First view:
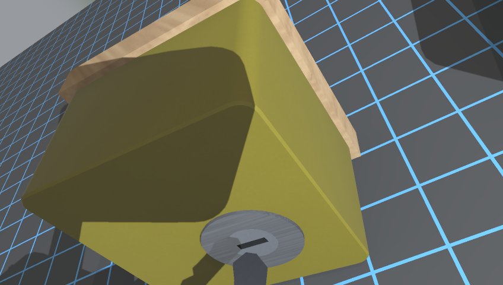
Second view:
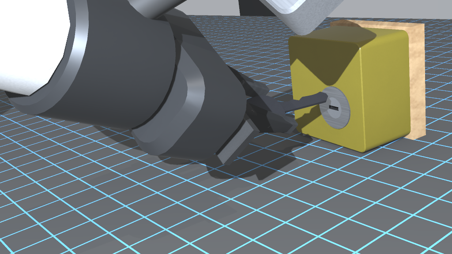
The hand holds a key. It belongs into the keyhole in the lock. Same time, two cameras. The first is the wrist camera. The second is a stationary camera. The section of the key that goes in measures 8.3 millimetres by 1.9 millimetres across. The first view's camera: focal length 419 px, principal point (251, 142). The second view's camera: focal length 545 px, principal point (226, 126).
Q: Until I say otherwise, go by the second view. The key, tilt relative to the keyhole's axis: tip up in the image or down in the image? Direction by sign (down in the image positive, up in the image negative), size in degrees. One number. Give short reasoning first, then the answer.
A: Tip at (326, 95)
30 mm back along its center line: (286, 106)
If it were straight, that would be at (289, 107)
The difference has a component of 2.2 px up in the image
At about 1.64 px/mm, that's 2.2 / 1.64 = 1.3 mm
Its tail end leans asin(1.3 / 30) = 2° that way, so its tip points down in the image
So: +2

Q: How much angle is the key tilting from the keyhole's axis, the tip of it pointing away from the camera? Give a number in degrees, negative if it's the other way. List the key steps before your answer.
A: Tip at (326, 95)
30 mm back along its center line: (286, 106)
If it were straight, that would be at (289, 107)
The difference has a component of 2.7 px farther from the camera
At about 0.94 px/mm, that's 2.7 / 0.94 = 2.9 mm
Its tail end leans asin(2.9 / 30) = 6° that way, so its tip points closer to the camera
So: -6

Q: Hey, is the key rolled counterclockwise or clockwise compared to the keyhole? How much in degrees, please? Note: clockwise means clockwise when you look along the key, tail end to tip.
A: Clockwise, 34 degrees

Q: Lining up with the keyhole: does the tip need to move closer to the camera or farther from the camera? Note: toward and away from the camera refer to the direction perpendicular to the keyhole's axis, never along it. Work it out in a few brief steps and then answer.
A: The second view: tip at (326, 95), keyhole at (333, 107)
The first view: tip at (251, 254), keyhole at (252, 243)
Let g be the gap along the axis, d the offset away from the second view's camera, and s the offset downward in the second view
s ≈ -8.9 mm
In the second view it looks 1.7 mm out along the axis: 0.77 g + 0.63 d + 0.01 s = 1.7
In the first view it looks -0.3 mm across the axis (right is positive): -0.6 d + 0.8 s = -0.3
Solving: g = 11.6 mm, d = -11.4 mm
So: Farther
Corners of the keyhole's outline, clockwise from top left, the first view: (236, 245), (264, 237), (268, 241), (241, 249)
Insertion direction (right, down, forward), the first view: [0.03, -0.72, 0.70]
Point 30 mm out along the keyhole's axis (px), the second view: (298, 119)
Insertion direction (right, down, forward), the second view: [0.84, -0.26, 0.47]
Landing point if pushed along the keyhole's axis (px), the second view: (340, 91)
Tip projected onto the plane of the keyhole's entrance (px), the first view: (252, 213)

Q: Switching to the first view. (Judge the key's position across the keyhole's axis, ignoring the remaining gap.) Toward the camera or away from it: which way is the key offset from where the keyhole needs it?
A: Toward

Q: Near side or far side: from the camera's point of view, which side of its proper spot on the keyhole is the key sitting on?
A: Near side
